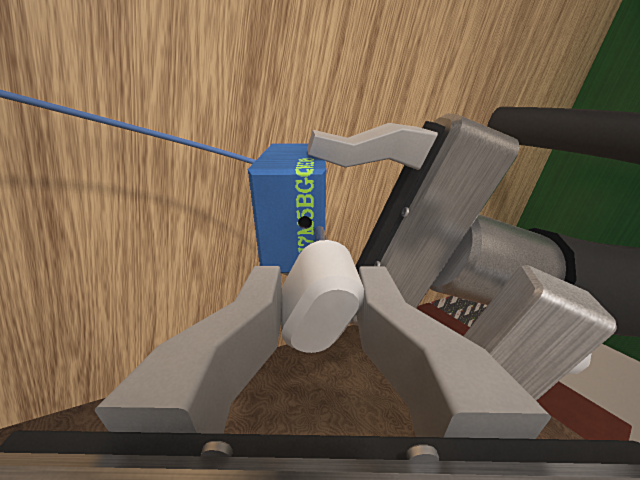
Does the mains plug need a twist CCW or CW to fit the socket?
It needs a 26° twist CCW.
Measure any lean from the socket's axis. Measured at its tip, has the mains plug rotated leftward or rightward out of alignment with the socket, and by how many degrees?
Leftward, 8°
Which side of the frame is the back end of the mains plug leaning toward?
Right
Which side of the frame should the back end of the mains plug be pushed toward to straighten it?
Left
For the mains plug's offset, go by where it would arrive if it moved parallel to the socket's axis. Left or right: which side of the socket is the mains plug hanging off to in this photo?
right
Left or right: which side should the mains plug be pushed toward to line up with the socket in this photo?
left
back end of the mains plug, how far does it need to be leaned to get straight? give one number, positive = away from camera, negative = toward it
-3°
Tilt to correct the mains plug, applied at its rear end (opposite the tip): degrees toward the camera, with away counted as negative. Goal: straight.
3°
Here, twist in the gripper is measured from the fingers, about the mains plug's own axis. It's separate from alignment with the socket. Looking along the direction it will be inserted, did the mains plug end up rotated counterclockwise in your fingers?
No
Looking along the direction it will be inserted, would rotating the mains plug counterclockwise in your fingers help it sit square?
Yes
